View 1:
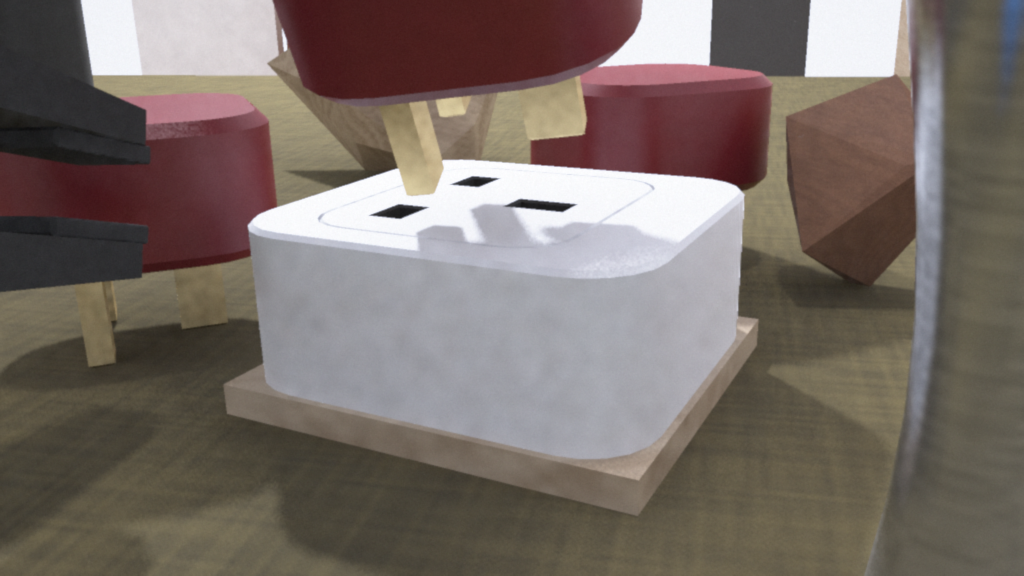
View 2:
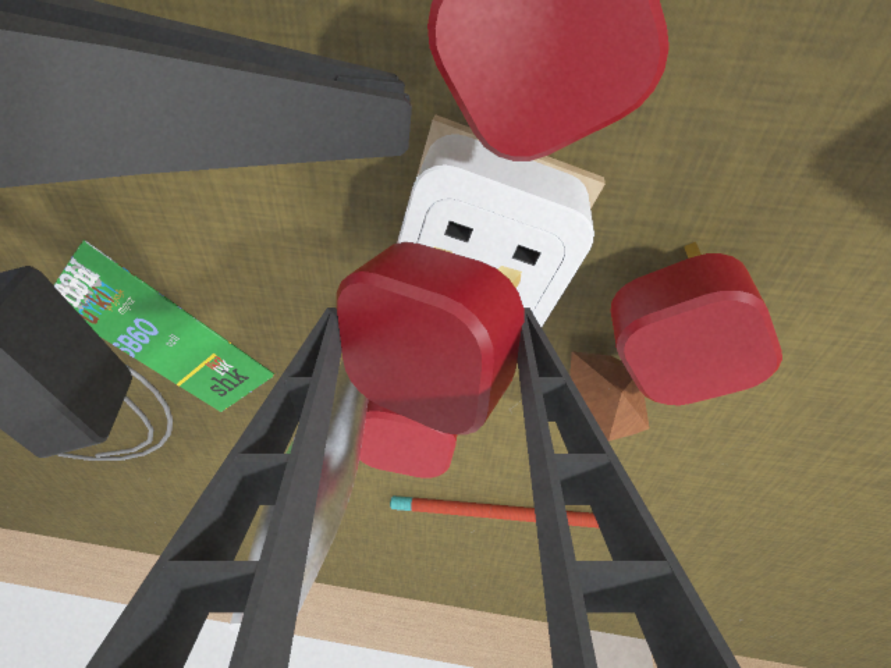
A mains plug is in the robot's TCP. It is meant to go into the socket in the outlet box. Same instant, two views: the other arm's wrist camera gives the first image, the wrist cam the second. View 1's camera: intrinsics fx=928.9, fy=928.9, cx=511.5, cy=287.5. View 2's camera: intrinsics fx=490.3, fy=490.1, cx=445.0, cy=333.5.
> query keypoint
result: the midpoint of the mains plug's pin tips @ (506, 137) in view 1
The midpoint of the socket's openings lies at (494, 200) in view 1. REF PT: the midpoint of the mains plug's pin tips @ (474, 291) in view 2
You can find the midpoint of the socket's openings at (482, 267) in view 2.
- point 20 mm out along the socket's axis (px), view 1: (491, 62)
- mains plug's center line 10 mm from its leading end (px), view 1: (492, 73)
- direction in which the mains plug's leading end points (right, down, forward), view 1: [0.19, 0.78, 0.60]
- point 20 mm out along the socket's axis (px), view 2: (475, 307)
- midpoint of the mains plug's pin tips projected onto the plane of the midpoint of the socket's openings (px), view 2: (477, 272)
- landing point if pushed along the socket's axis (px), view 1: (507, 203)
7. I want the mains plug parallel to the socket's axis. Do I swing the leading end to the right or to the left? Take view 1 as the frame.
left
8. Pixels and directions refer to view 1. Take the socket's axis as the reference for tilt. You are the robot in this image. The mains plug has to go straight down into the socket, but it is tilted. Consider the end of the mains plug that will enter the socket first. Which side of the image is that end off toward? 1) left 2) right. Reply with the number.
2
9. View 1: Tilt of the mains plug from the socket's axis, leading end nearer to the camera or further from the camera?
further
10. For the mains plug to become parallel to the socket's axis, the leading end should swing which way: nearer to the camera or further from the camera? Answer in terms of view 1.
nearer
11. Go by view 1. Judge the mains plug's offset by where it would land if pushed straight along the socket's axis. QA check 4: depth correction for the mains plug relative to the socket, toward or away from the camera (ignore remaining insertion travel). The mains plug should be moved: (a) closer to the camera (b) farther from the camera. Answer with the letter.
b
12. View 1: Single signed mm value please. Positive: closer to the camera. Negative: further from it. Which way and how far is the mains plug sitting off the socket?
1.8
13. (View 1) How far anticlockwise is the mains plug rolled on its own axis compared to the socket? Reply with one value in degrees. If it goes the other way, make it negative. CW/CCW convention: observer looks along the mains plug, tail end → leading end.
+16.9
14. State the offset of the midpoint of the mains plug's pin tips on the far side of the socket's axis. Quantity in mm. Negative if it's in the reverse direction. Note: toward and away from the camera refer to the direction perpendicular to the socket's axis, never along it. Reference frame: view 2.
+2.3
